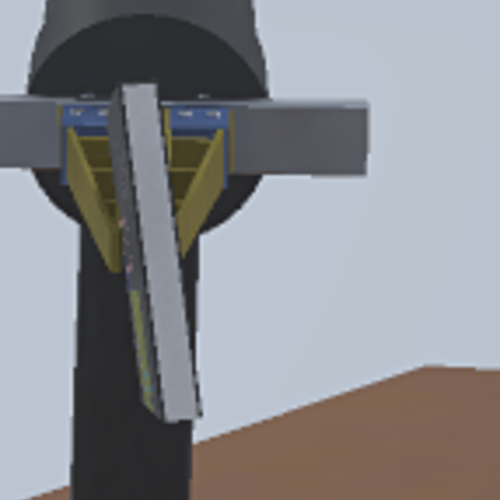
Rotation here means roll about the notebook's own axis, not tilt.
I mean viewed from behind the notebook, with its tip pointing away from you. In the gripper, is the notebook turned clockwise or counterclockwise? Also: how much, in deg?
Clockwise, 7.3 deg
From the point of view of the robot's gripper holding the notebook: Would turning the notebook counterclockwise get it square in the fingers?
Yes
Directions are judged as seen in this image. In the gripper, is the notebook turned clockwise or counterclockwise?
Counterclockwise
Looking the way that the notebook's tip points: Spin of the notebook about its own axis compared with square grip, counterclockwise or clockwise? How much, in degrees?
Clockwise, 7.3 deg
